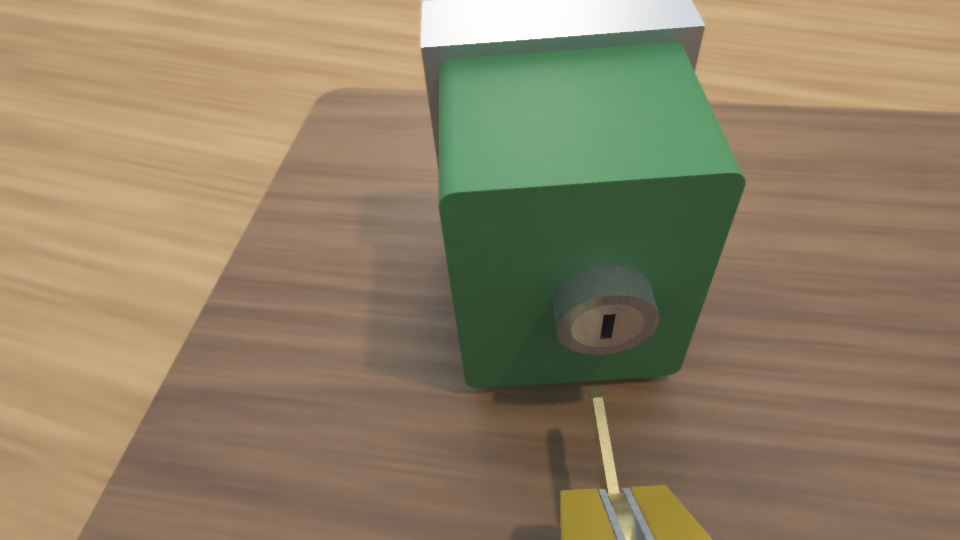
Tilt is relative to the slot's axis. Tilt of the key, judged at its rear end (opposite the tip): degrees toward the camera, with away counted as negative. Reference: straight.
-3°

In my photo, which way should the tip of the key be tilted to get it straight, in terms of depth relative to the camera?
Away from the camera

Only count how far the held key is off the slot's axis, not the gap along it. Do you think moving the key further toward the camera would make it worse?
No

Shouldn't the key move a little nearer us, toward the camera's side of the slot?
Yes

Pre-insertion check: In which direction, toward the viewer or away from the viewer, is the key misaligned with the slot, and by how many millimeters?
Away from the viewer, 14.2 mm

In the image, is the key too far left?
Yes

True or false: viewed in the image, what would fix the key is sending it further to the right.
True
